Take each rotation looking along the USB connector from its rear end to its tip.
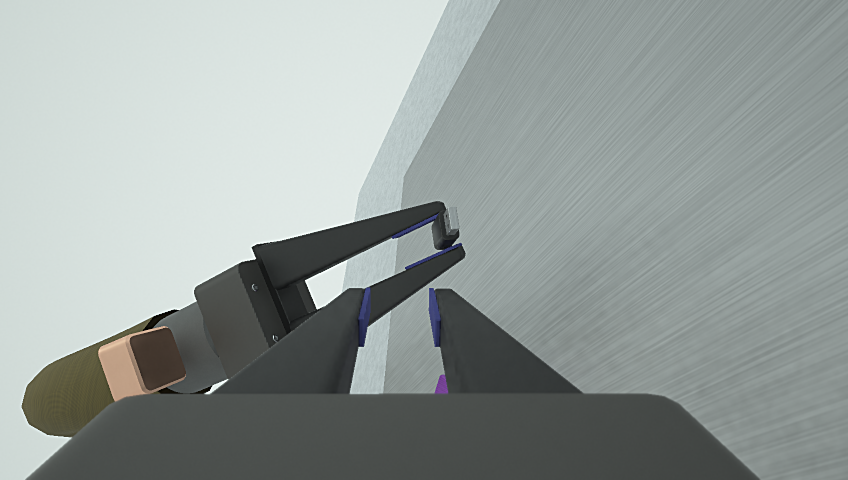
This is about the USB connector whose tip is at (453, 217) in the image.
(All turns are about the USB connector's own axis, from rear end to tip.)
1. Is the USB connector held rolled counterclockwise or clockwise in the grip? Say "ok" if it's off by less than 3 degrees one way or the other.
counterclockwise

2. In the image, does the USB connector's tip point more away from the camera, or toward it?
toward
